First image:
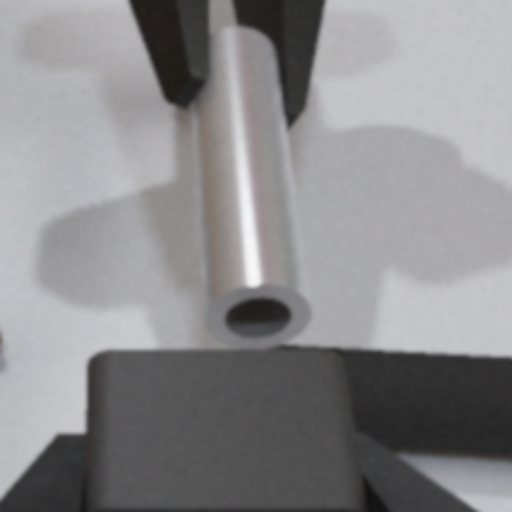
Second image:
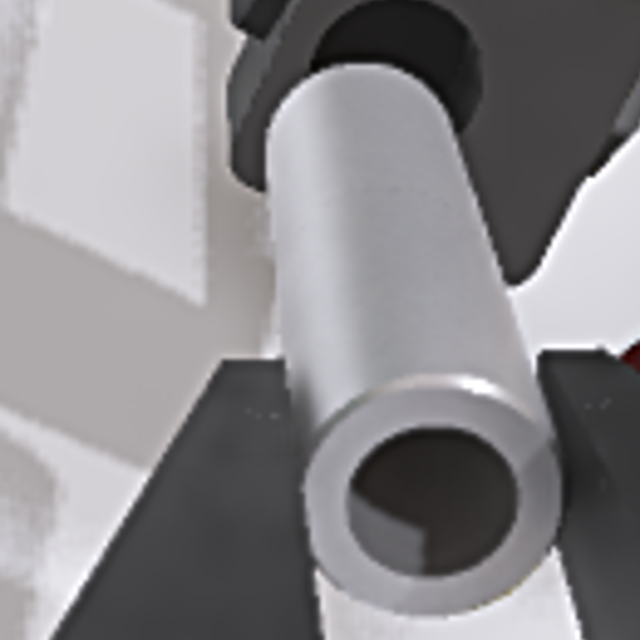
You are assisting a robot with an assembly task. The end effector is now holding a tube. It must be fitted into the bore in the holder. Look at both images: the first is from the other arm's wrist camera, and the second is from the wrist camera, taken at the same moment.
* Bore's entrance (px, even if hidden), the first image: (240, 420)
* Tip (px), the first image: (258, 318)
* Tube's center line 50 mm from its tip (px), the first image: (239, 131)
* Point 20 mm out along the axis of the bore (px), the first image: (232, 324)
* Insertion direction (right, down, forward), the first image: [0.00, 0.82, -0.57]
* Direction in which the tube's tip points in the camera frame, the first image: [0.00, 0.82, -0.57]
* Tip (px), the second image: (359, 153)
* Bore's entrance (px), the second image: (396, 80)
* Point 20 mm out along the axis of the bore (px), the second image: (412, 138)
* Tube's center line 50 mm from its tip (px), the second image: (403, 363)
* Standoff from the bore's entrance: 24 mm
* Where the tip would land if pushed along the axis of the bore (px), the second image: (345, 83)
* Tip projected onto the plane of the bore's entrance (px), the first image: (269, 428)
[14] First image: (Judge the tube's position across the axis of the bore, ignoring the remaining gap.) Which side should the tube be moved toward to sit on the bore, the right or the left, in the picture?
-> left
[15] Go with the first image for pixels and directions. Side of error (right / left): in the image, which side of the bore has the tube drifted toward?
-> Right
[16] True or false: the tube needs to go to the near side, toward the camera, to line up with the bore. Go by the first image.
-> True
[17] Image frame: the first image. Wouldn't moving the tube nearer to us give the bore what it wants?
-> Yes
